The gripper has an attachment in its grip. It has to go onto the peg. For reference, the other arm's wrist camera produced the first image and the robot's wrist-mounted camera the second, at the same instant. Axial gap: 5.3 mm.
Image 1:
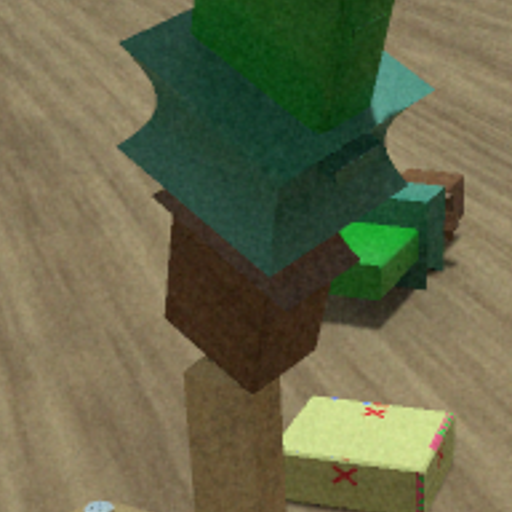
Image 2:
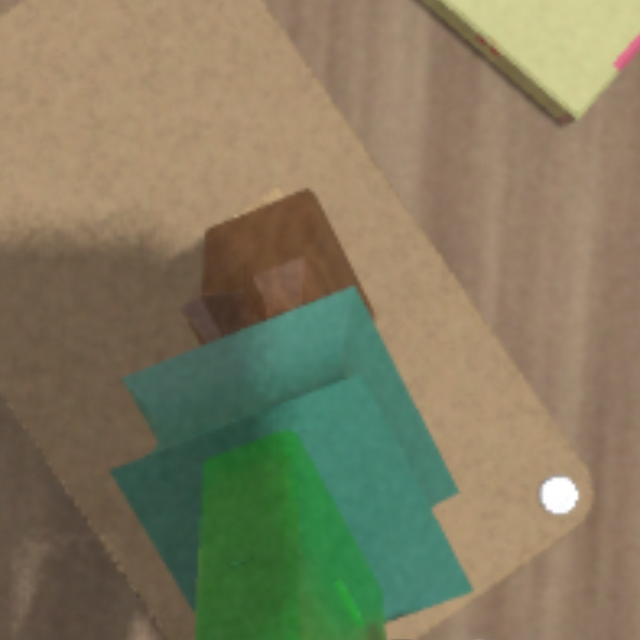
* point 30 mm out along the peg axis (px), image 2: [290, 243]
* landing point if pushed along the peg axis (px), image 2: [288, 273]
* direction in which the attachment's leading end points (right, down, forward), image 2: [0.02, -0.44, 0.90]

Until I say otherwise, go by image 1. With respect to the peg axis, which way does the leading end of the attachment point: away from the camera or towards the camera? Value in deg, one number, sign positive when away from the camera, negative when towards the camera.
29
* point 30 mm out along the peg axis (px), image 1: [217, 158]
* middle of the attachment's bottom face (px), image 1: [240, 332]
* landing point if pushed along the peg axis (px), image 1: [242, 367]

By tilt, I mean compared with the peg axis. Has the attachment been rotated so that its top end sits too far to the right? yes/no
yes
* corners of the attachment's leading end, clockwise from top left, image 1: [161, 316], [230, 272], [318, 348], [252, 397]

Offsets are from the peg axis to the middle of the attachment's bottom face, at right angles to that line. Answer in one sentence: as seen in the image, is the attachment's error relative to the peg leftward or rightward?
Its error is rightward.

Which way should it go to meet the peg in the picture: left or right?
Left

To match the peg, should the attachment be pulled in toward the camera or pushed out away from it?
Pushed out

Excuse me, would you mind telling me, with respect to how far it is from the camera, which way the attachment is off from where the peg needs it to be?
Too near the camera
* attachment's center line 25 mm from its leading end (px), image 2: [292, 394]
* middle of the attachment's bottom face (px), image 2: [290, 273]
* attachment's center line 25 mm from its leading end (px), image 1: [259, 209]
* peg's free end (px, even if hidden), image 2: [281, 247]
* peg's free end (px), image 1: [230, 360]

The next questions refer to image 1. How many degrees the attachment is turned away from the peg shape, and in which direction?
9° clockwise

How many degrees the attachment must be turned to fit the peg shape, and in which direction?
9° counterclockwise
